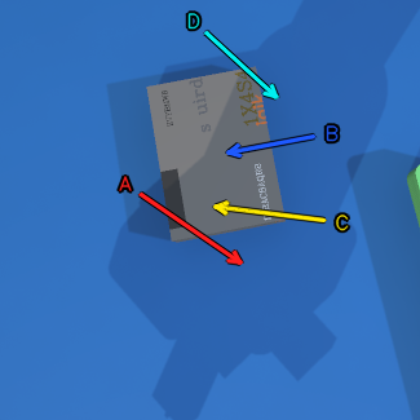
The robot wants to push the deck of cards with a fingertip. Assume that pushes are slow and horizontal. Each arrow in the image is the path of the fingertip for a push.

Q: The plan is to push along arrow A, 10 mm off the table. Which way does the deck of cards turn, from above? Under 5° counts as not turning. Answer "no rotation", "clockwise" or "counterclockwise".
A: counterclockwise
